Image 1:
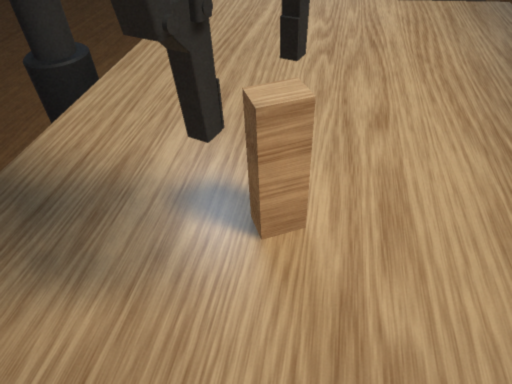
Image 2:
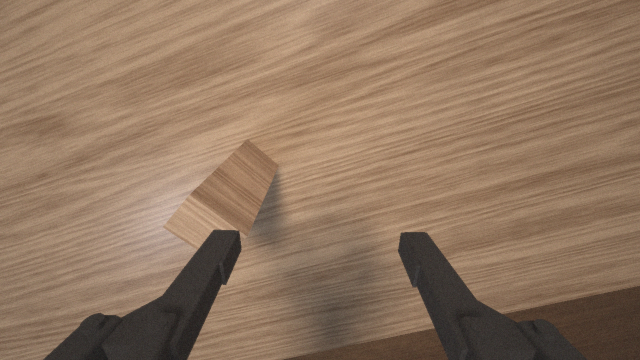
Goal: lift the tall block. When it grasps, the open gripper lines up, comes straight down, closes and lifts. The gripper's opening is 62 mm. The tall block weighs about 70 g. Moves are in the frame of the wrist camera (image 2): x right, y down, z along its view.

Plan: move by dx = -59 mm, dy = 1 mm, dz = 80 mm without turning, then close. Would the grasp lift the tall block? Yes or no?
No

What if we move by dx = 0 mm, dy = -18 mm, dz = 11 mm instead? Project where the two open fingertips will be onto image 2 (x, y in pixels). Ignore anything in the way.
(248, 193) and (391, 195)

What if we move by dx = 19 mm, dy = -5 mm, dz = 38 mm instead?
(297, 214) and (413, 215)
